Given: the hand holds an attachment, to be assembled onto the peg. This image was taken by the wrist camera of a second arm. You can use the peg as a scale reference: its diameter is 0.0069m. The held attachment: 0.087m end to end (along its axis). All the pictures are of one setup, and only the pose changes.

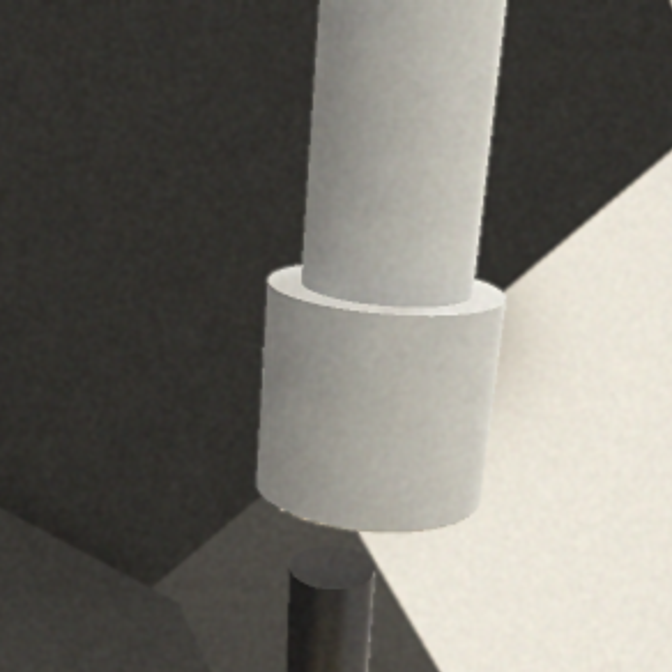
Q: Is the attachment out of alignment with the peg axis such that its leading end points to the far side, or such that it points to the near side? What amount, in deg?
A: Near side, 8°
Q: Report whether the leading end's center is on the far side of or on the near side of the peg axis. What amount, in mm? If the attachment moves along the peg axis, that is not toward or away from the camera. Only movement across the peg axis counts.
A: Far side, 0.4 mm

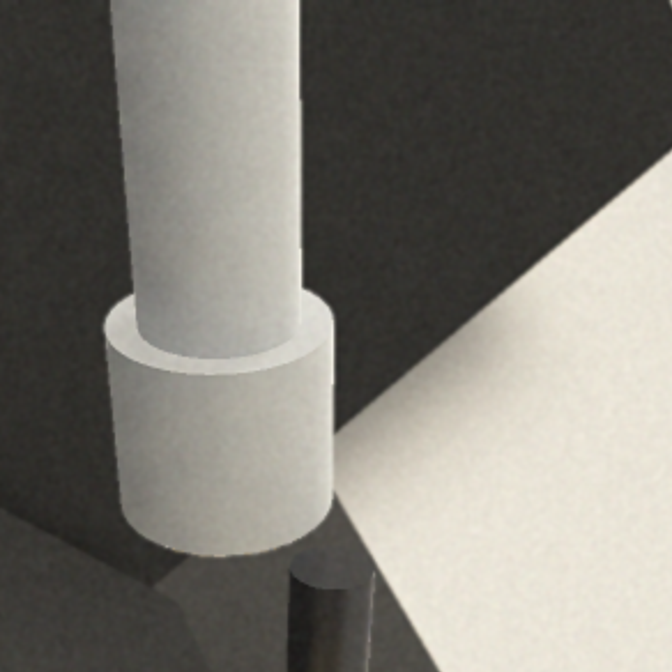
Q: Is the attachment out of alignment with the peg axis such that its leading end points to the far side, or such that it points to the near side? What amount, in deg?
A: Far side, 4°
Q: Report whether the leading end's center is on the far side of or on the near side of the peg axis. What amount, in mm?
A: Far side, 6.7 mm

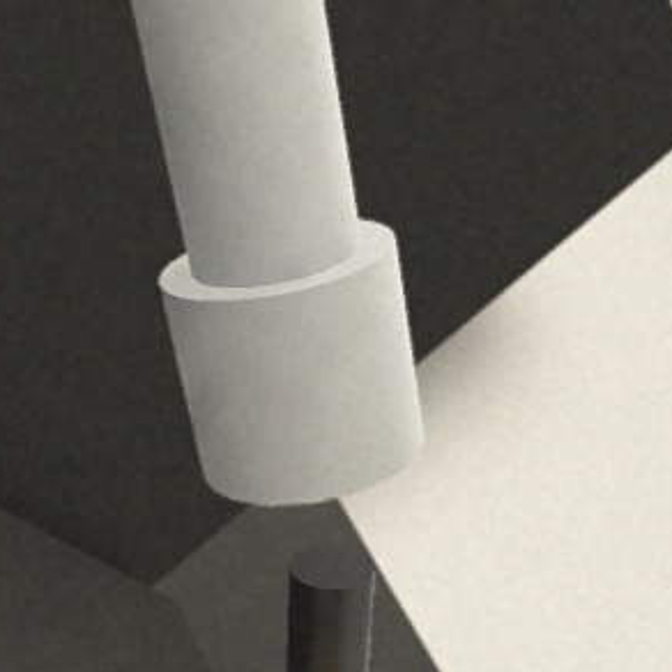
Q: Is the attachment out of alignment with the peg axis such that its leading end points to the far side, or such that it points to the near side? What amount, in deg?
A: Near side, 2°
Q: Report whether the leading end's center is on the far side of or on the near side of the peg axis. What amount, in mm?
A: Far side, 2.6 mm

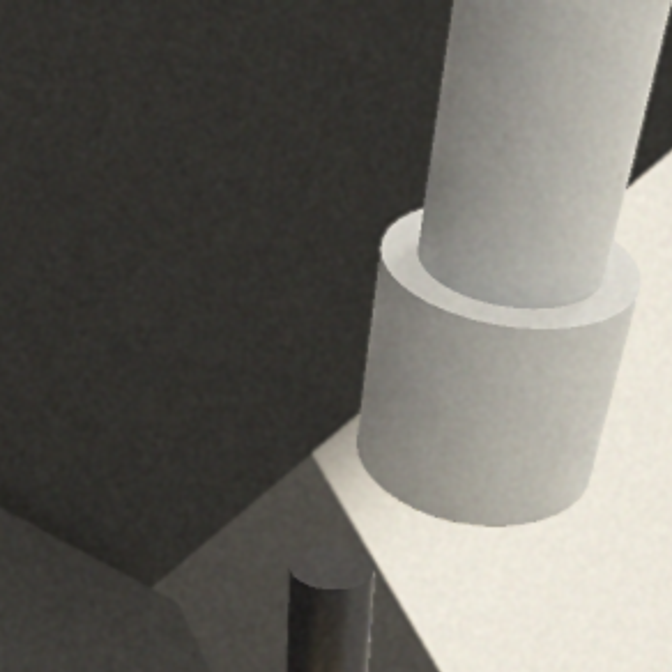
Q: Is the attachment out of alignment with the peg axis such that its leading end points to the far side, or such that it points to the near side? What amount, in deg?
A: Far side, 9°
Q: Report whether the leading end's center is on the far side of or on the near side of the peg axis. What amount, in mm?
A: Near side, 2.1 mm

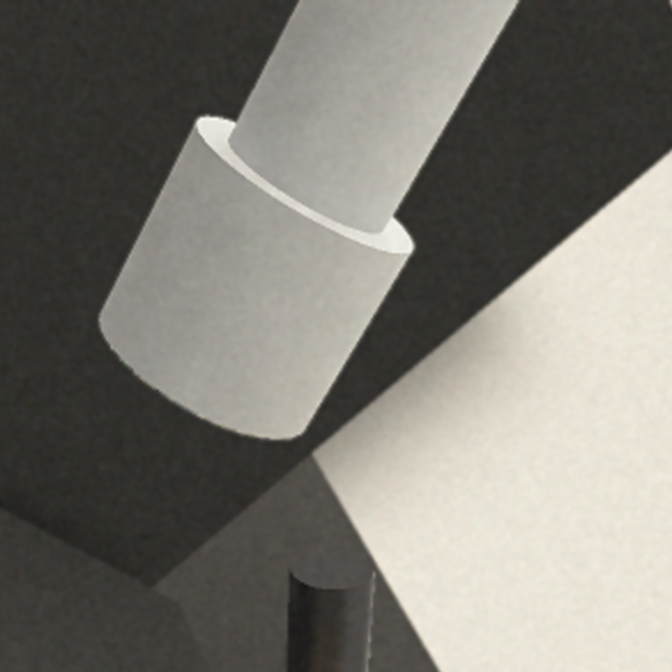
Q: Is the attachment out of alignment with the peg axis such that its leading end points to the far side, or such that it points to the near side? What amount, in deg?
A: Near side, 2°
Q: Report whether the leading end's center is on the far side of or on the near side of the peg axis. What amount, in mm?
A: Far side, 2.0 mm

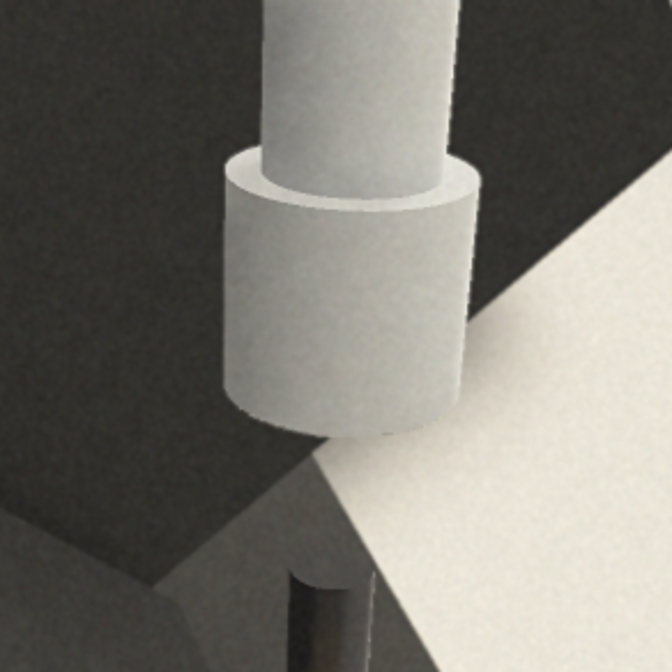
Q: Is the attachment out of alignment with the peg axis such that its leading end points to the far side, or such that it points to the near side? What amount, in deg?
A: 0°
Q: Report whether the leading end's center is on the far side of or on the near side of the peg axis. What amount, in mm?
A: 0.0 mm
